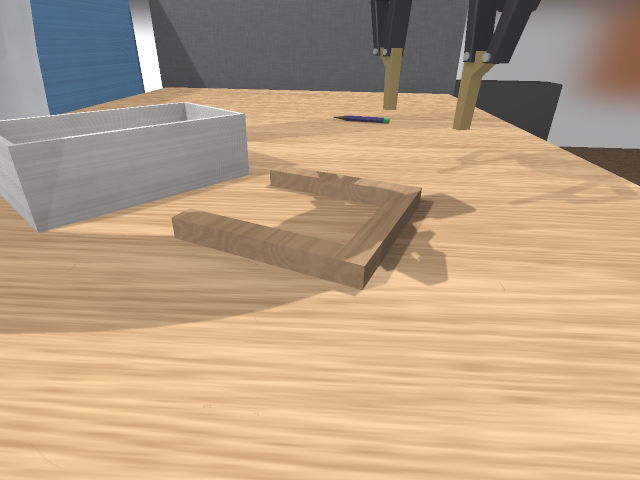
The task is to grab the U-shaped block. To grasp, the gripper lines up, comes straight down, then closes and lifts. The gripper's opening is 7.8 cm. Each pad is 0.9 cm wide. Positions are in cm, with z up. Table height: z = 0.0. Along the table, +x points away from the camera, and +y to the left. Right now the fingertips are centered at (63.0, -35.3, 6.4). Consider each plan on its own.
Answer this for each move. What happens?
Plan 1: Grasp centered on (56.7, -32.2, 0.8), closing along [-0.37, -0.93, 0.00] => It's held firmly, and lifts cleanly.
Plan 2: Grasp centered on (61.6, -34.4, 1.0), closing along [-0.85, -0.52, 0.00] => It slips out as the fingers close.
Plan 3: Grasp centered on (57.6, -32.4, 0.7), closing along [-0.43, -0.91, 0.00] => It's held firmly, and lifts cleanly.
